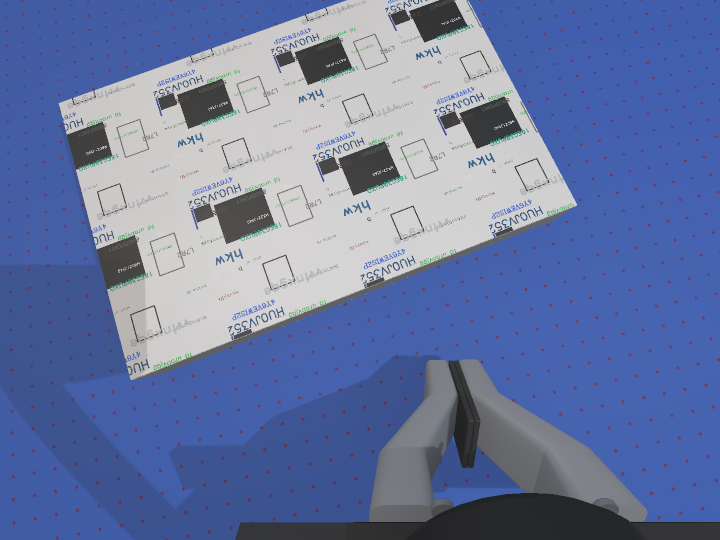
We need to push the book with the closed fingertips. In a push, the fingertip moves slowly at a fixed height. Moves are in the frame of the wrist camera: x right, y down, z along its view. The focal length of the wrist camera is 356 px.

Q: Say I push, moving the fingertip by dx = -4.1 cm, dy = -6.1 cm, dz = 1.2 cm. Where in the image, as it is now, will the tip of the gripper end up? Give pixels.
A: (349, 231)

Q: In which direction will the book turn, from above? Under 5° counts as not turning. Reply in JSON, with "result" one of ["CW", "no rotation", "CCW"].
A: {"result": "no rotation"}

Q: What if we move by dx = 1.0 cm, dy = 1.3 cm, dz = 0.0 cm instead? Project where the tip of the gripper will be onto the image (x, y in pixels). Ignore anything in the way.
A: (475, 414)

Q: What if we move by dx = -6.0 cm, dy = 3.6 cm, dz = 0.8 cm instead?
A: (302, 461)

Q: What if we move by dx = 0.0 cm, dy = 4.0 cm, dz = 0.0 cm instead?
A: (451, 482)

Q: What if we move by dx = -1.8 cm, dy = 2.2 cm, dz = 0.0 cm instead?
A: (404, 437)

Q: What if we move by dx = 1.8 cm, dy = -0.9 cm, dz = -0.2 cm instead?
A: (499, 360)
